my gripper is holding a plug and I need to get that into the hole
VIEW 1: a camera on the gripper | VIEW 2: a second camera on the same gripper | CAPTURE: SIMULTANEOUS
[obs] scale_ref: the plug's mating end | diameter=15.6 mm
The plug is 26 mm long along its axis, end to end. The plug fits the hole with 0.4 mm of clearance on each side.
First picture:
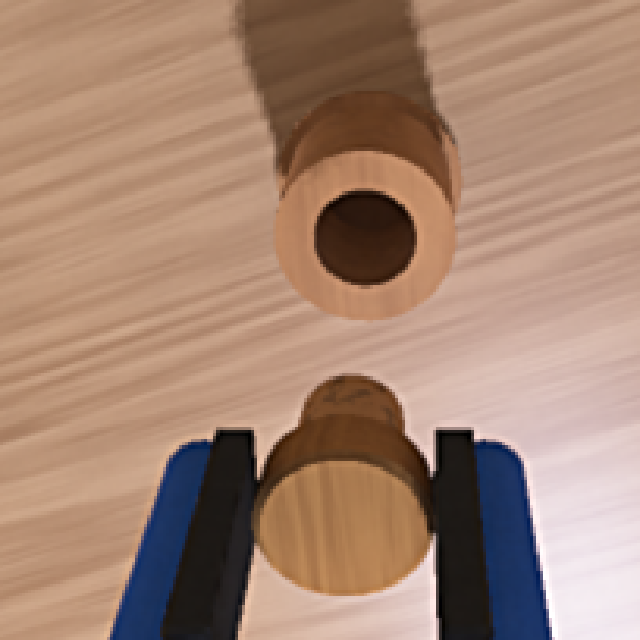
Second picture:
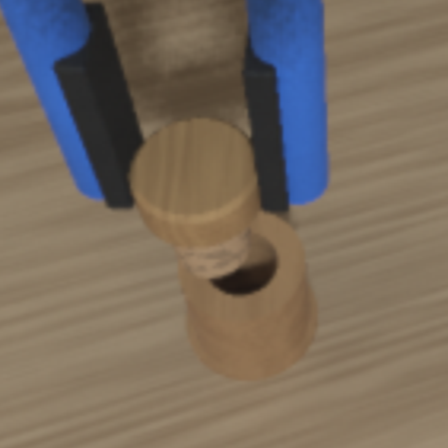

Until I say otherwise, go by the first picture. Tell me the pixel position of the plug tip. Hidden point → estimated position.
x=352, y=419
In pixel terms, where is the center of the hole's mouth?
x=365, y=239
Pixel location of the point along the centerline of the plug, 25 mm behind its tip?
x=343, y=527
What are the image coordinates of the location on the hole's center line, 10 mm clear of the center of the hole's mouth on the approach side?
x=362, y=264
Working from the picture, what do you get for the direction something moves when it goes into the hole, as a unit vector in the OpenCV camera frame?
[0.00, -0.47, 0.88]
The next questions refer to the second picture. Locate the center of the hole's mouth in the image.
x=241, y=263
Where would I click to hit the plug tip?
x=213, y=244
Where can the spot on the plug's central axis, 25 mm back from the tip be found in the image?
x=194, y=167
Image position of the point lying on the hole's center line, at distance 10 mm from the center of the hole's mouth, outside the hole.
x=237, y=240
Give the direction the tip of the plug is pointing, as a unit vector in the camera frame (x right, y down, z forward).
[-0.02, 0.59, 0.80]
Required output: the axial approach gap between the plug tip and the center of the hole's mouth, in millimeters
31.6 mm
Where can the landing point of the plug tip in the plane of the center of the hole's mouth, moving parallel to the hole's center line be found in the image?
x=231, y=319
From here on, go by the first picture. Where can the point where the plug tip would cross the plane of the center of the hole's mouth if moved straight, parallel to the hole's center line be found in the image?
x=361, y=319
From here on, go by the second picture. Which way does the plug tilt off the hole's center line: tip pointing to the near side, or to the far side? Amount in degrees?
0 degrees
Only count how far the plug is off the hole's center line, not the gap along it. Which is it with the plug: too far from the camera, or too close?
Too close to the camera, 13.3 mm.
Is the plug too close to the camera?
Yes.
